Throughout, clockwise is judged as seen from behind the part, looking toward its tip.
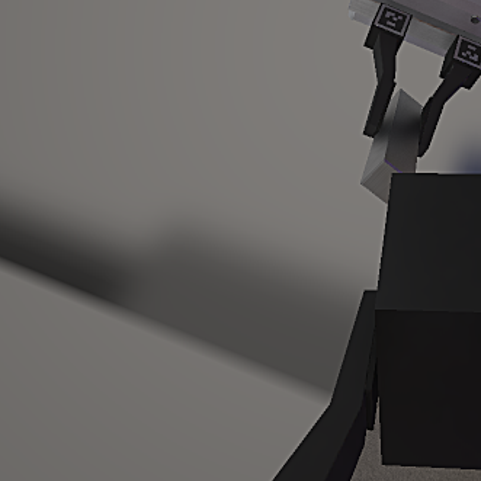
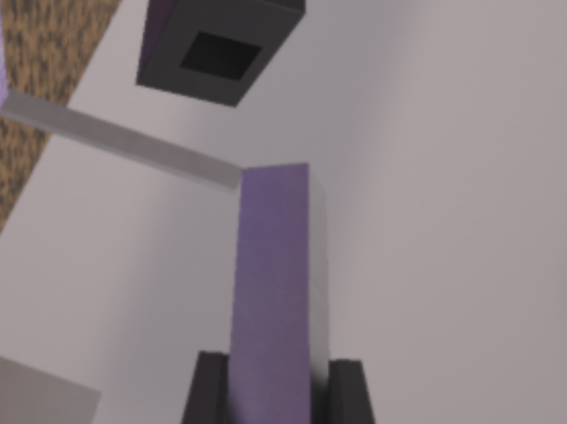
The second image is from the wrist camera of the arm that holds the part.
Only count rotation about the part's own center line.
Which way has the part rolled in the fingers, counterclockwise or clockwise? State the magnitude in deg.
17° counterclockwise
